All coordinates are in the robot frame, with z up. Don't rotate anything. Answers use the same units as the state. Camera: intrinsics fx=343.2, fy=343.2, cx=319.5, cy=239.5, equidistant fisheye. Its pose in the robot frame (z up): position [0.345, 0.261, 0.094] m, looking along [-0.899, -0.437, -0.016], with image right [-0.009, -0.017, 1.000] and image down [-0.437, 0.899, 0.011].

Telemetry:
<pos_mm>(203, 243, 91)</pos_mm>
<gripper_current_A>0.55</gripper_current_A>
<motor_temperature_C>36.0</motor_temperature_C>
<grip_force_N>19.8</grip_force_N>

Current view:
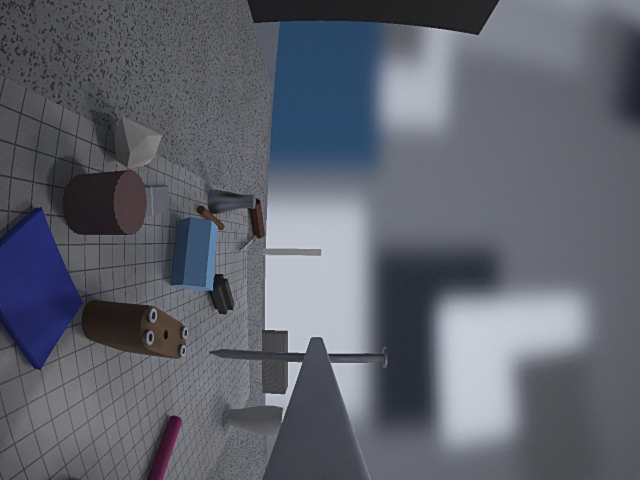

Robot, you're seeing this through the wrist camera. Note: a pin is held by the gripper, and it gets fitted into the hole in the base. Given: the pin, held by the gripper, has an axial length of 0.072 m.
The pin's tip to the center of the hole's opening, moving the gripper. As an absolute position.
(209, 238, 73)

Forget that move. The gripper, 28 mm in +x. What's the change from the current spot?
(28, 0, 0)
